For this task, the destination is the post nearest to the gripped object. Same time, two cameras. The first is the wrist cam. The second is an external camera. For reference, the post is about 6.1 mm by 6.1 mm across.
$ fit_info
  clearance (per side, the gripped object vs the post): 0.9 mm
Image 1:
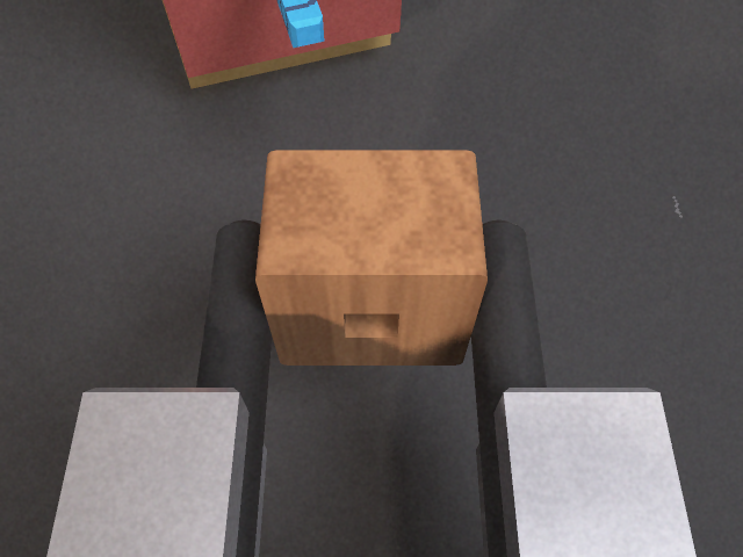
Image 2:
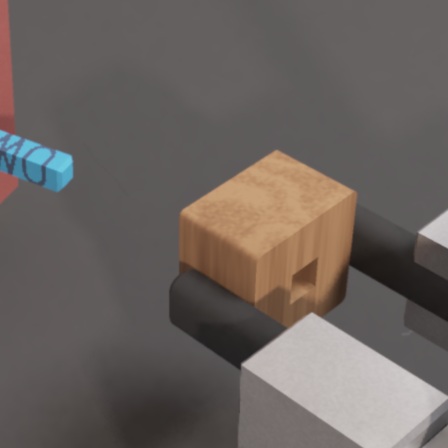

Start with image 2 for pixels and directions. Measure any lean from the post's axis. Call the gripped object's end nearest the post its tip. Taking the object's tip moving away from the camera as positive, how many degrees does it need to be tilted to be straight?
-15°

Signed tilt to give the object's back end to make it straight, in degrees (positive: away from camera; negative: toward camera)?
+15°

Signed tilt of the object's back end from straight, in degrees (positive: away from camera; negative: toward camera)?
-15°

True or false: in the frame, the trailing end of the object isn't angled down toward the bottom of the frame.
False

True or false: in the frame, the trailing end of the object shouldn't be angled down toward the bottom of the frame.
True
